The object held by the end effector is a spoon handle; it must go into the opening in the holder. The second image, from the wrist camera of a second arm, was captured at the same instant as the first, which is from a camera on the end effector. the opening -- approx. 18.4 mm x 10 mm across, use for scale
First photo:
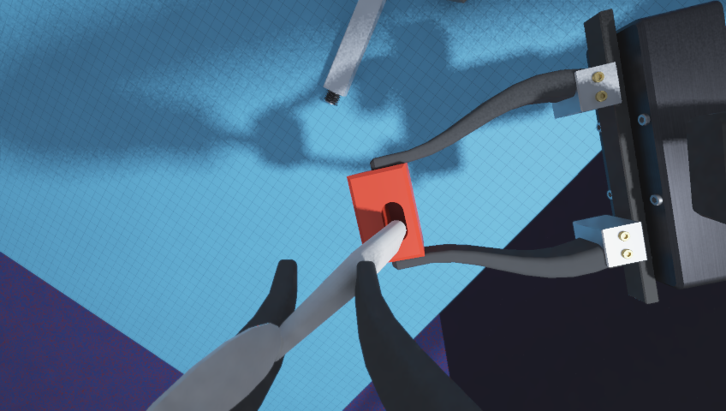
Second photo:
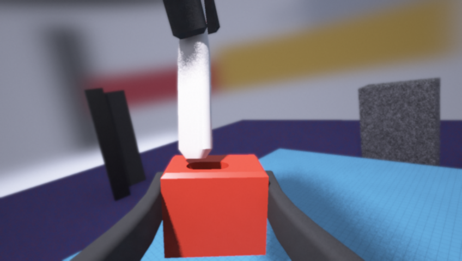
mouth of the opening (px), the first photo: (394, 222)
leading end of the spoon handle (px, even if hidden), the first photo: (396, 235)
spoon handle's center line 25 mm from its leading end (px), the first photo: (376, 253)
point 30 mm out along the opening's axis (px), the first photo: (389, 236)
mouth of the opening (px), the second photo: (207, 165)
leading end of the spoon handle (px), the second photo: (195, 158)
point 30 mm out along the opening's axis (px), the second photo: (206, 95)
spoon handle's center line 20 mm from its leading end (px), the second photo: (194, 112)
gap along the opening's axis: 3 mm
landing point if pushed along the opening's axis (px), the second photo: (195, 165)
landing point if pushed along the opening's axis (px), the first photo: (396, 233)
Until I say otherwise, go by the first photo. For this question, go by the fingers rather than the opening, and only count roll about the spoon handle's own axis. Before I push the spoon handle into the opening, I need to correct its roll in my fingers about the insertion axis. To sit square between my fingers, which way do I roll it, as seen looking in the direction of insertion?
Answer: Counterclockwise
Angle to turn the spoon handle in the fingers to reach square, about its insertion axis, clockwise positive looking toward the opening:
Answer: -17.4°
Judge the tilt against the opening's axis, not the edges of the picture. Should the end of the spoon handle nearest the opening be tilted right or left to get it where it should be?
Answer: left
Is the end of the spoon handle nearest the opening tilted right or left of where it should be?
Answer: right
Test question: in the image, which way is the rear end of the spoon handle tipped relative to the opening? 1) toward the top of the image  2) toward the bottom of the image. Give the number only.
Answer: 2
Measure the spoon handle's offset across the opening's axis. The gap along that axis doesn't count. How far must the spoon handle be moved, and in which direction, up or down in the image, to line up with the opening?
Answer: 5 mm up
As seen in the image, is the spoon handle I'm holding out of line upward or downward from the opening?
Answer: downward
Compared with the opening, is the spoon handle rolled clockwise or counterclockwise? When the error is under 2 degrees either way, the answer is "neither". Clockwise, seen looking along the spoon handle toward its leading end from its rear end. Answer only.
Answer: clockwise
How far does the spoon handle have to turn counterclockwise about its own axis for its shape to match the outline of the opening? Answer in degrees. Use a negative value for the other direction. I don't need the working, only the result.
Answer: +34.6
